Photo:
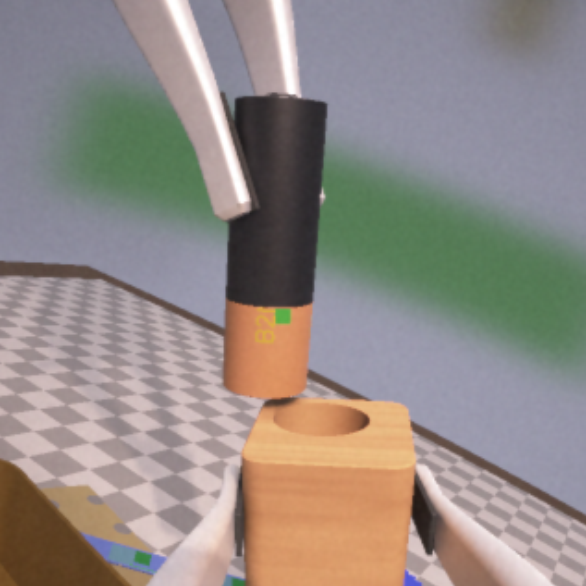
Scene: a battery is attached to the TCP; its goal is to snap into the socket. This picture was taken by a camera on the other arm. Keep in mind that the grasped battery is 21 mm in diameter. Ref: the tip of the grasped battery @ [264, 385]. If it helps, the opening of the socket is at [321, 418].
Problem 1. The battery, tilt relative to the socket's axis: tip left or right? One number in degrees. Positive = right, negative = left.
-4
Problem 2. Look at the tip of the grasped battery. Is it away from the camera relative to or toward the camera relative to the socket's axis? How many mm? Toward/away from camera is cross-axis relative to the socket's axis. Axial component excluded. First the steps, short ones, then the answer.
Tip at [264, 385], socket at [321, 418]
Gap along the axis ≈ 4.3 mm
Pushed straight in, it lands at [264, 401]
Its miss has a component of 16.8 px away from the camera
Scale that way ≈ 1.35 px/mm
Offset = 16.8 / 1.35 = 12.4 mm
Answer: 12.4 mm away
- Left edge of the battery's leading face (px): [222, 382]
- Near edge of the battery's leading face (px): [262, 399]
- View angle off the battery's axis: 71°
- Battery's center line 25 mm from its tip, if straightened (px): [263, 286]
